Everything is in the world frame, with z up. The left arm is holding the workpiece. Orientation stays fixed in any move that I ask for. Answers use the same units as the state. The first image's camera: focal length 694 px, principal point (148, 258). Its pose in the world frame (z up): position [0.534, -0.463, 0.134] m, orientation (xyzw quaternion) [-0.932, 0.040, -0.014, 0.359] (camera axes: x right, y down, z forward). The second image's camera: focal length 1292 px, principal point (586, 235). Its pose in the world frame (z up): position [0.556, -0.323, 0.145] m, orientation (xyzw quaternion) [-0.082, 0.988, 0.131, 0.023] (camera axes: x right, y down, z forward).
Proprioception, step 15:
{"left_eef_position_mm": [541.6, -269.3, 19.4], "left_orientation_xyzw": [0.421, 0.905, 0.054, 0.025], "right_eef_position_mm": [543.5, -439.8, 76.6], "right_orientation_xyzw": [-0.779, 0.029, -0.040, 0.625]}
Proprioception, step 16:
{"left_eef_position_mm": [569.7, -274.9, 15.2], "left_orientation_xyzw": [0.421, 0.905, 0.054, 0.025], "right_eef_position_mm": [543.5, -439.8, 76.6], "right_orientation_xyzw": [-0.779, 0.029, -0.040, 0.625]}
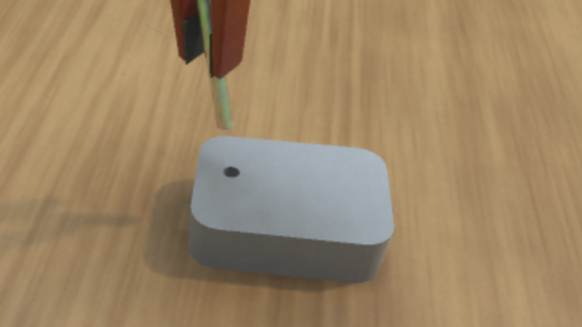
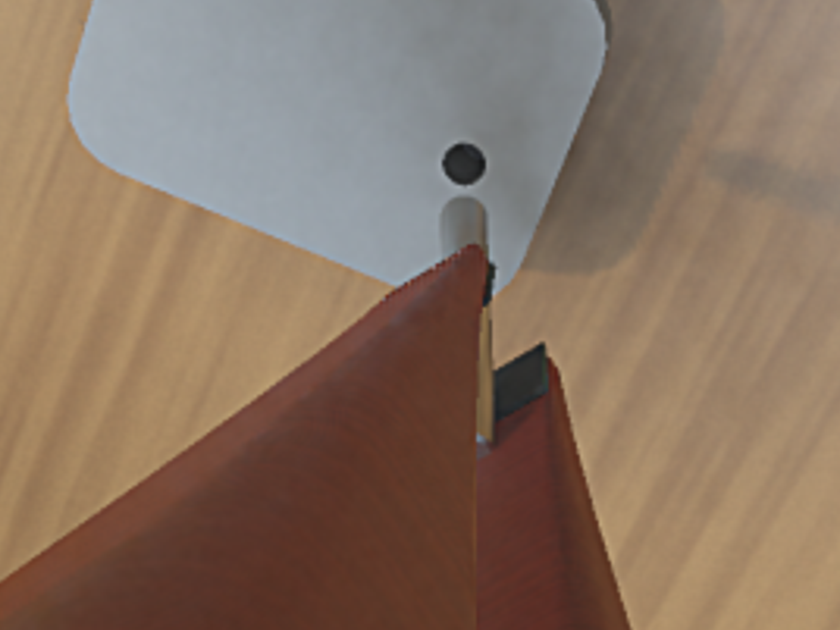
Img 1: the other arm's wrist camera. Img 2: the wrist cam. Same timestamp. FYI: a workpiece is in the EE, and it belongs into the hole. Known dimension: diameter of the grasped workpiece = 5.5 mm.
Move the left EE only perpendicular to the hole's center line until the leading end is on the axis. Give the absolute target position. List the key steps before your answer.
Now at [569.7, -274.9, 15.2]
Move by [3.1, -1.8, 0.0]
x: 569.7 + 3.1 = 572.8
y: -274.9 - 1.8 = -276.7
z: 15.2 + 0.0 = 15.2
So: [572.8, -276.7, 15.2]
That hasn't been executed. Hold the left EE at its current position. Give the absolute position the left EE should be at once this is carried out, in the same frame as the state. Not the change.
[569.7, -274.9, 15.2]
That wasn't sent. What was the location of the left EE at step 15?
[541.6, -269.3, 19.4]
